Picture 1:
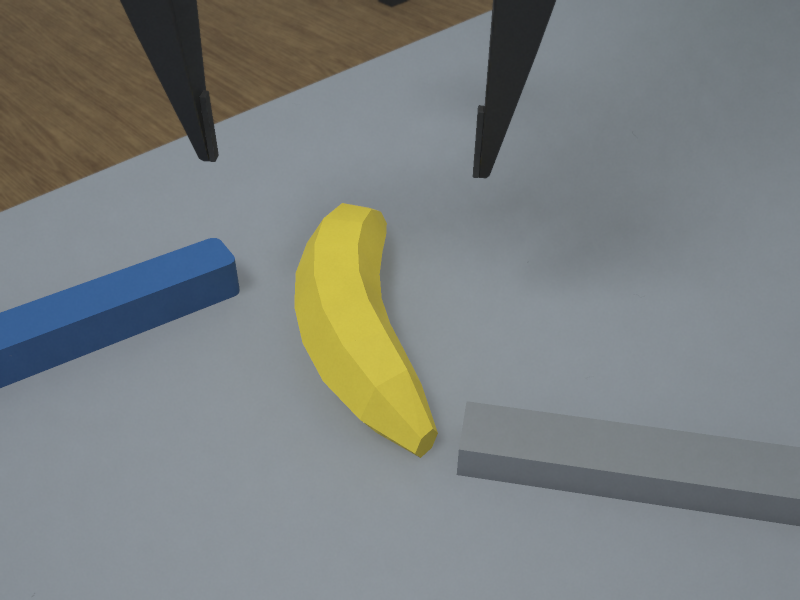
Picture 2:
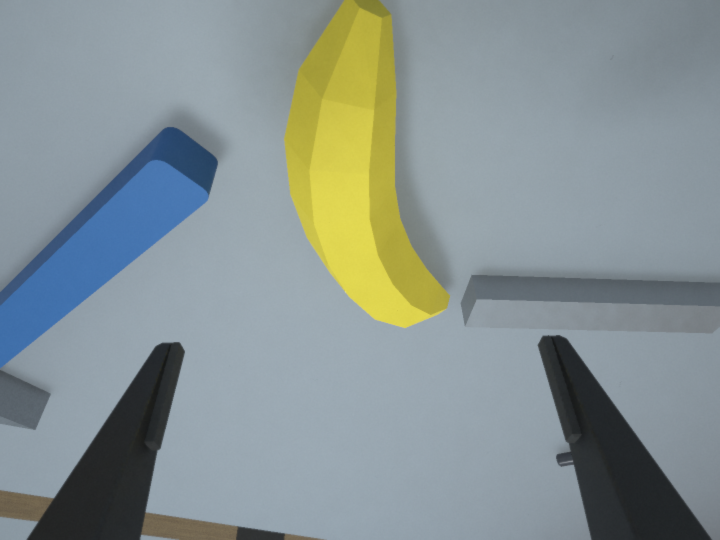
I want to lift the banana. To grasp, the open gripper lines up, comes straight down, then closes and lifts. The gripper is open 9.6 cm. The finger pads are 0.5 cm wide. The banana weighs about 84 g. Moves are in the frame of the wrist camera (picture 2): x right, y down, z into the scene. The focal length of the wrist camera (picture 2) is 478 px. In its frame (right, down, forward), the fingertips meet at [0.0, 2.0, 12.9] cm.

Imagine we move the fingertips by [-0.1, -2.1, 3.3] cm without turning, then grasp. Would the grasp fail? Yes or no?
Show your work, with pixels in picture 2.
Open fingertips: [216, 269] and [499, 264]
Their height above the table: 3.5 cm
Way in: clear.
Between the pads: nothing. They close 0.4 cm short of it.
Answer: Yes

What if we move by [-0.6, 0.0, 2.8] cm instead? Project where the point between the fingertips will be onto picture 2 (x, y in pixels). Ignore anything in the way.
[343, 329]

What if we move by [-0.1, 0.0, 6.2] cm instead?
[359, 318]

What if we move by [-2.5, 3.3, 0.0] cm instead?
[268, 465]

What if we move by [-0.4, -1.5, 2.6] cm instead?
[349, 285]
